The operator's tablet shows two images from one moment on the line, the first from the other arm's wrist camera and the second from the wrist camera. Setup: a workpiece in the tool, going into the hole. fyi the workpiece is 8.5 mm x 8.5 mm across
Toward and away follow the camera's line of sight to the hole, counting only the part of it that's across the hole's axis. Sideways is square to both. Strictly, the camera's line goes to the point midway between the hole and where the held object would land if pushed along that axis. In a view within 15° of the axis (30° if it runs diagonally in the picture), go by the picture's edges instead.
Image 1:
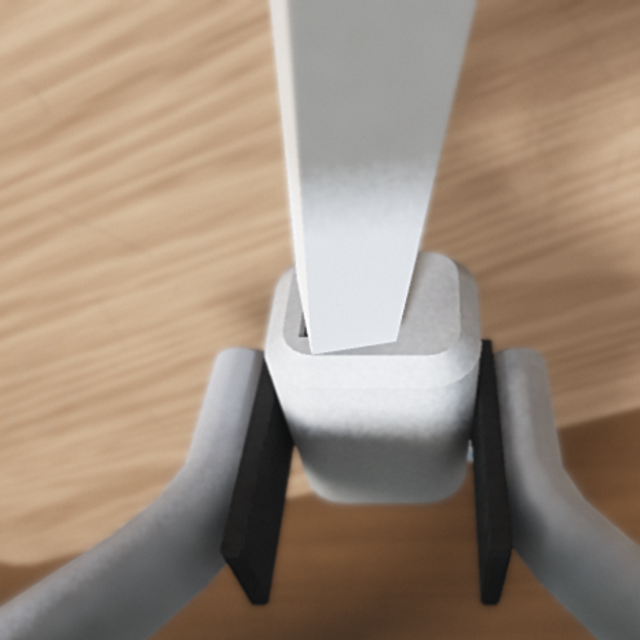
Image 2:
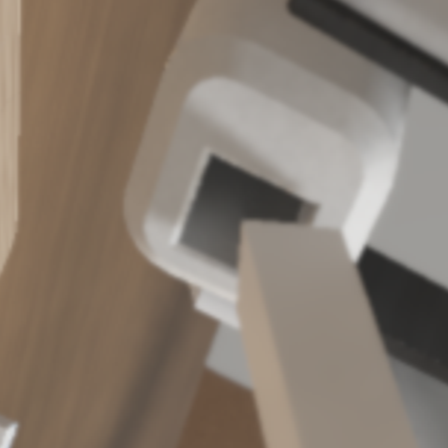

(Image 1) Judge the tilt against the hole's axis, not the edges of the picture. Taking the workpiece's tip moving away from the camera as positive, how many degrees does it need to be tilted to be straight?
-16°
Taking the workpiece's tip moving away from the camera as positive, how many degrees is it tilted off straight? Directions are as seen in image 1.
16°
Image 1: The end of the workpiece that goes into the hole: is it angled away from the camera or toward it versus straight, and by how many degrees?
Away from the camera, 16°
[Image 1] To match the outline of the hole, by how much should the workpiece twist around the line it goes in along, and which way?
Clockwise, 14°.
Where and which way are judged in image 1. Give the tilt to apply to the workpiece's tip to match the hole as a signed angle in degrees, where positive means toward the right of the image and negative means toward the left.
+5°
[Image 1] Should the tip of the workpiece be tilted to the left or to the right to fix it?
The tip should be tilted to the right.
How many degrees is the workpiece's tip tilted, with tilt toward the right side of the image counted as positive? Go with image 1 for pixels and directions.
-5°
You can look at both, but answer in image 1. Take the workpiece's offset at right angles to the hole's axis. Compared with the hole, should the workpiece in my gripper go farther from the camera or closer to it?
It should go farther from the camera.
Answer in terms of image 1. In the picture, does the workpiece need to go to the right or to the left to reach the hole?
It needs to go to the right.
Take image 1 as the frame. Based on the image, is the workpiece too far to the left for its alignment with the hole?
Yes
